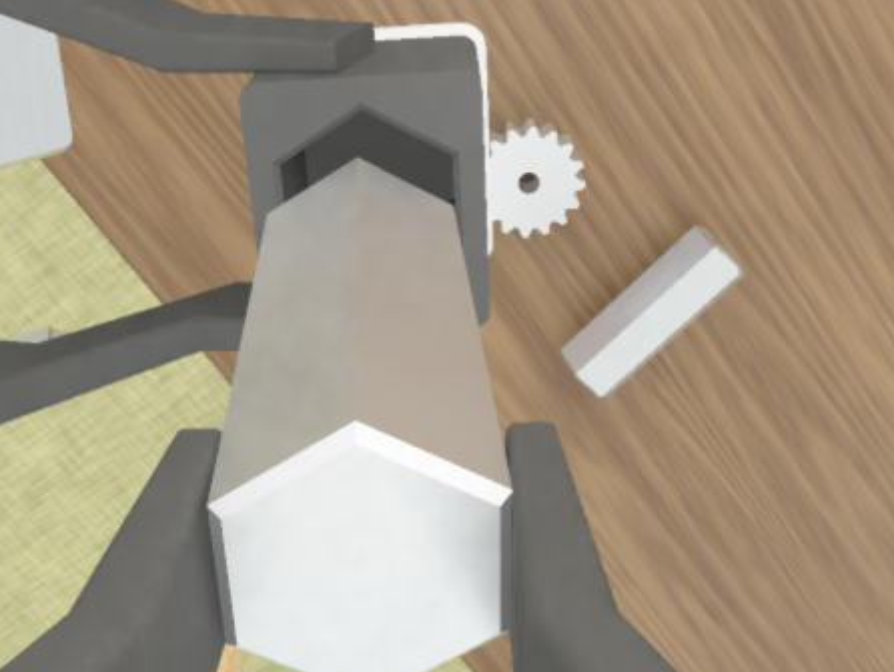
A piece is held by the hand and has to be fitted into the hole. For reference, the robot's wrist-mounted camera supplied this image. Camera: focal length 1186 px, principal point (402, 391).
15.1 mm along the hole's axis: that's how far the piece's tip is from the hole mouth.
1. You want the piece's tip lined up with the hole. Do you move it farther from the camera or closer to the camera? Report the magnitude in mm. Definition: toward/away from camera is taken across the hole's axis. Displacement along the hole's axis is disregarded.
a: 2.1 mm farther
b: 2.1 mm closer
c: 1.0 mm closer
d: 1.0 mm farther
b
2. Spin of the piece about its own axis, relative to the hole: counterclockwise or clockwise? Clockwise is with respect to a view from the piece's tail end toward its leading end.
clockwise
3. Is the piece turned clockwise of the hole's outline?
Yes.
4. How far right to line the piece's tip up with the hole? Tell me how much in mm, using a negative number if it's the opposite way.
-0.4
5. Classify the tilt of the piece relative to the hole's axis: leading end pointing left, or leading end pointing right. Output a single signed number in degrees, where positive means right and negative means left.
-4
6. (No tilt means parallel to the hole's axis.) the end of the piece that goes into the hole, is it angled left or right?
left
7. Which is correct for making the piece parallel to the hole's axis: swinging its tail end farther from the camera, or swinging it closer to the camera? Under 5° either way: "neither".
neither
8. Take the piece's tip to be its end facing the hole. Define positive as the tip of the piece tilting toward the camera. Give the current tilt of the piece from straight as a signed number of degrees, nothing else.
2
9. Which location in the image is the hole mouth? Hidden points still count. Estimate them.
(369, 210)
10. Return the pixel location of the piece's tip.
(363, 256)
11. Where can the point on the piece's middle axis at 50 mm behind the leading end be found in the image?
(364, 435)
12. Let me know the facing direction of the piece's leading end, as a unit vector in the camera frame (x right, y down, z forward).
[-0.03, -0.47, 0.88]
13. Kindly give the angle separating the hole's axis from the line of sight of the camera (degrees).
17°
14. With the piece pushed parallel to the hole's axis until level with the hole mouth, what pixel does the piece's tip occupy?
(369, 224)
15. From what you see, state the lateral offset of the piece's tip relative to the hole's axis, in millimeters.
2.1 mm
